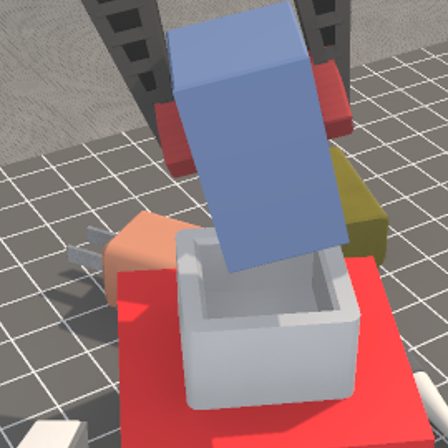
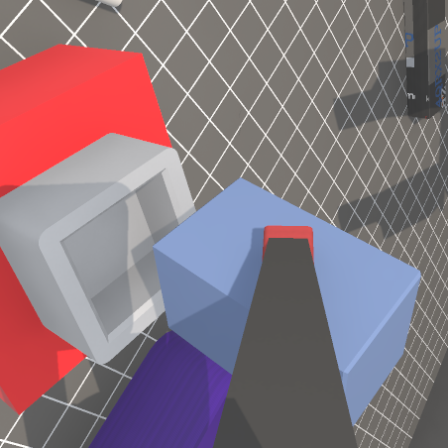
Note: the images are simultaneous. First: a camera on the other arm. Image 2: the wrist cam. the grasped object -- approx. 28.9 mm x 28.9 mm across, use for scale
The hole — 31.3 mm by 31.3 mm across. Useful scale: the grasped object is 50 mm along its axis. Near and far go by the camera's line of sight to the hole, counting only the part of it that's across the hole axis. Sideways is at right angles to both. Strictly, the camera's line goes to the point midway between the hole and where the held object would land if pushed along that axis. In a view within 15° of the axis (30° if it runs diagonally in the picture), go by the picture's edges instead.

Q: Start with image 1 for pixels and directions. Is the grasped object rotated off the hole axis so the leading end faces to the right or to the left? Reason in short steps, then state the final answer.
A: Leading end at (281, 224)
30 mm back along its center line: (253, 119)
If it were straight, that would be at (284, 115)
The difference has a component of 30.8 px to the left
At about 4.43 px/mm, that's 30.8 / 4.43 = 7.0 mm
Its rear end leans asin(7.0 / 30) = 13° that way, so its leading end points to the right
Final answer: right
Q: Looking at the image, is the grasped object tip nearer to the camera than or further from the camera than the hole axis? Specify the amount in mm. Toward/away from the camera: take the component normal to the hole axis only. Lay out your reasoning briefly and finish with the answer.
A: Image 1: leading end at (281, 224), hole at (264, 272)
Image 2: leading end at (202, 251), hole at (138, 254)
Let g be the gap along the axis, d the offset away from image 1's camera, and s the offset to the right in image 1
s ≈ 4.0 mm
In image 1 it looks 11.7 mm out along the axis: 0.8 g + 0.61 d - 0.01 s = 11.7
In image 2 it looks 13.7 mm out along the axis: 0.68 g - 0.49 d - 0.54 s = 13.7
Solving: g = 19.1 mm, d = -5.8 mm
Final answer: 5.8 mm nearer
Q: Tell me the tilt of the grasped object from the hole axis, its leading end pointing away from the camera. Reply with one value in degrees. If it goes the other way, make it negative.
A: 1
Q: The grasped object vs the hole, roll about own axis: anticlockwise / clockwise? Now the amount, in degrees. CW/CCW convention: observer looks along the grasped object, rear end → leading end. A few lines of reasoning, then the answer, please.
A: Across its leading end, its midline runs from (226, 238) to (336, 210)
Matched to the hole, that would run from (226, 238) to (336, 210)
So it's rolled about 0°
Final answer: 0°
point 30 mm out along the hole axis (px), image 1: (266, 173)
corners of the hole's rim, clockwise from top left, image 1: (198, 241), (314, 234), (334, 307), (208, 315)
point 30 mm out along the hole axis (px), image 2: (219, 291)
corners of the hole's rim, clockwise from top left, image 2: (66, 242), (164, 173), (195, 263), (110, 337)
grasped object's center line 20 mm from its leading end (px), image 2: (266, 291)
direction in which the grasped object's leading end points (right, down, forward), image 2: [-0.79, -0.38, 0.49]
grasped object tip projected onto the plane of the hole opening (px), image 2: (152, 231)
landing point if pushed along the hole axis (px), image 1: (279, 287)
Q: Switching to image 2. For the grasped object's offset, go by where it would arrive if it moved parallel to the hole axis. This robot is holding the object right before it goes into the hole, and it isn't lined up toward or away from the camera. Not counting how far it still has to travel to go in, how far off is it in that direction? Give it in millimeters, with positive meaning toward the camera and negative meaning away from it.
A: -1.2 mm
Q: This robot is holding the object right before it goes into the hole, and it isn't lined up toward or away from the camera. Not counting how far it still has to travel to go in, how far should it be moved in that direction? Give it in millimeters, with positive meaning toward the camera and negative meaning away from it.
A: +1.2 mm
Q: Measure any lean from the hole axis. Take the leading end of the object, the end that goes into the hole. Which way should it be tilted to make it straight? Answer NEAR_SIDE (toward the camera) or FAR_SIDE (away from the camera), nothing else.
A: FAR_SIDE
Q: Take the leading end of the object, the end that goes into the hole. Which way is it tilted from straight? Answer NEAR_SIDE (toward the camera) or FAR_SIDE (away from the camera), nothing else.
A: NEAR_SIDE
